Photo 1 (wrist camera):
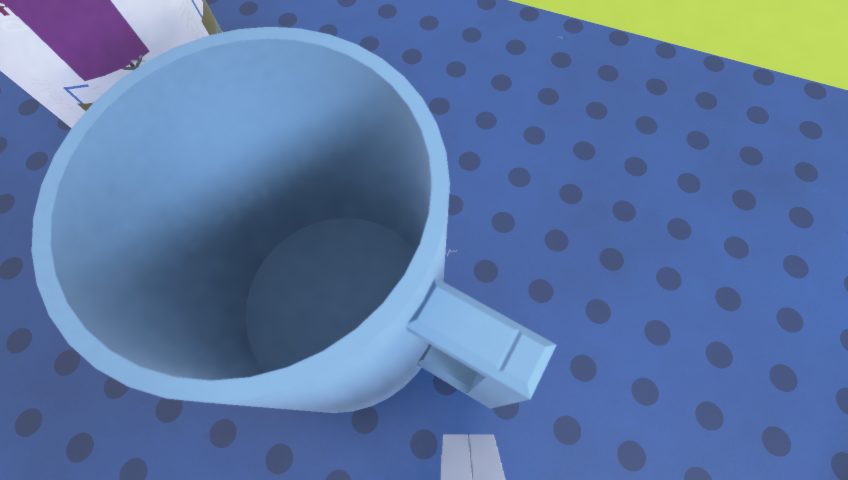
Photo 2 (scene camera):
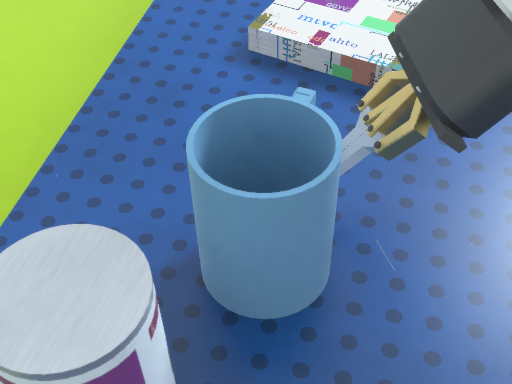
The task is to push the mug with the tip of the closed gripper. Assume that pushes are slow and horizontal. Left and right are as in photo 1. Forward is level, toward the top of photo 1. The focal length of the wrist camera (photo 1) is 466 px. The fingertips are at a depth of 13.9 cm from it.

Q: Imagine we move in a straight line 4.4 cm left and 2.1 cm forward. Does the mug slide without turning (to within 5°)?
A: No.
